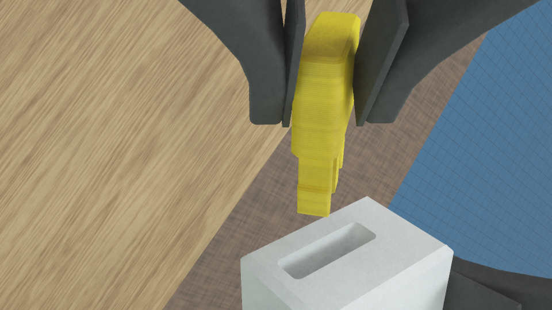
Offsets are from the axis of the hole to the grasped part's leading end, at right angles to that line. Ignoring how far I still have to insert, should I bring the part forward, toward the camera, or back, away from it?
I should bring it forward.

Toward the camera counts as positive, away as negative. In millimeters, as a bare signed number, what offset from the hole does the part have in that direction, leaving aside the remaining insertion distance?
-1.9

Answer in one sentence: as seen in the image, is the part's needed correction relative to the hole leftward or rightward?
Its needed correction is rightward.

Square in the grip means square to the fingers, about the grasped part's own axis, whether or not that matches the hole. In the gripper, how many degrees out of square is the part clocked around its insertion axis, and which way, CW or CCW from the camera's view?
17° CW

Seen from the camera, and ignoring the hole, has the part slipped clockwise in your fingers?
Yes

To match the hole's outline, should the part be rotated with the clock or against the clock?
with

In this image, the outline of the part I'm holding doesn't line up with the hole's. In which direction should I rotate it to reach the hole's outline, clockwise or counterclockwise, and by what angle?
Clockwise, 39°.

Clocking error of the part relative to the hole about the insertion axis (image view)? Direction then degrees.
CCW 39 deg
